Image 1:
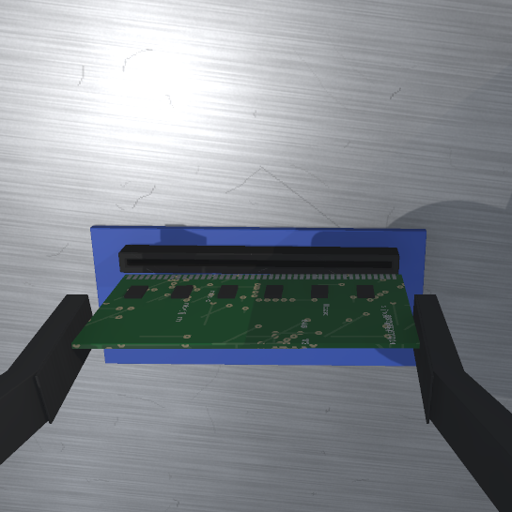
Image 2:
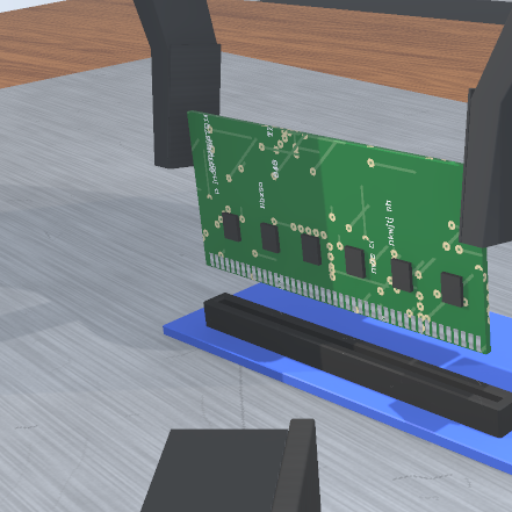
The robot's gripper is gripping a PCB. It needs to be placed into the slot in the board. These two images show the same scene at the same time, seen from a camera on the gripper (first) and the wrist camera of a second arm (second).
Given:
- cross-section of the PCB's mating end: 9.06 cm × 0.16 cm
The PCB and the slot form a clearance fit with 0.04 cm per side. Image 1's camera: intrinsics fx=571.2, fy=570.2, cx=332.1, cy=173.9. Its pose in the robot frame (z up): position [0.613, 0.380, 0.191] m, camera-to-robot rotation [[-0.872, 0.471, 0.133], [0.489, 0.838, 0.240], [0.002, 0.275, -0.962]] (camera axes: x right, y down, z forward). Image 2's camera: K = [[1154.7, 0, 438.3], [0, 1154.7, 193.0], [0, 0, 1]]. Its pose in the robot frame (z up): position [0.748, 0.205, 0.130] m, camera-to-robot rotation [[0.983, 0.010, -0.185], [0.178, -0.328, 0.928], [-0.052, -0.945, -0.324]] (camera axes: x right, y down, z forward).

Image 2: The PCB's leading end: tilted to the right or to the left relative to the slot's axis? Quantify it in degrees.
0.0 deg
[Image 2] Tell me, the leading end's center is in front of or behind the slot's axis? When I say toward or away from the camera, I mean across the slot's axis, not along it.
Behind
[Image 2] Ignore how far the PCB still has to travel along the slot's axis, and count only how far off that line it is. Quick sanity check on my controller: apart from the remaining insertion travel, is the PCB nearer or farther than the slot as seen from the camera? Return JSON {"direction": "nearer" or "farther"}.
{"direction": "farther"}
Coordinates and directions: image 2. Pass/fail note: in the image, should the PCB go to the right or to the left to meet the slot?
To the right
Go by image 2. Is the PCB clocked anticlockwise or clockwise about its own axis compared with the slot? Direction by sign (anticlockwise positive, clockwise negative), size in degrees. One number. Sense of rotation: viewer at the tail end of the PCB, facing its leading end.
0.7
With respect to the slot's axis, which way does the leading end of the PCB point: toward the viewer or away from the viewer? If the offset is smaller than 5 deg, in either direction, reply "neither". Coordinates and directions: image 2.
neither
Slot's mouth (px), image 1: (259, 264)
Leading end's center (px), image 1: (263, 276)
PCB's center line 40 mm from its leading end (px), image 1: (246, 344)
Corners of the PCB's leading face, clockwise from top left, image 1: (132, 274), (394, 273), (394, 278), (132, 278)
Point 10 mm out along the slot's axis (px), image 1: (255, 277)
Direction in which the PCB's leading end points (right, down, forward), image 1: [0.00, -0.27, 0.96]
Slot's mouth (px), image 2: (345, 343)
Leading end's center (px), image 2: (334, 304)
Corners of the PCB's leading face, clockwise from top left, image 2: (212, 267), (216, 265), (482, 349), (477, 352)
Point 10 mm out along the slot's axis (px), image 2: (342, 304)
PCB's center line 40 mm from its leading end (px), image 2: (319, 140)
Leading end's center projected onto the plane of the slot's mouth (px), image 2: (337, 340)
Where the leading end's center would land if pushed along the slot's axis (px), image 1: (266, 264)
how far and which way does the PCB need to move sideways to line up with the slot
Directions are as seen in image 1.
2.5 mm left
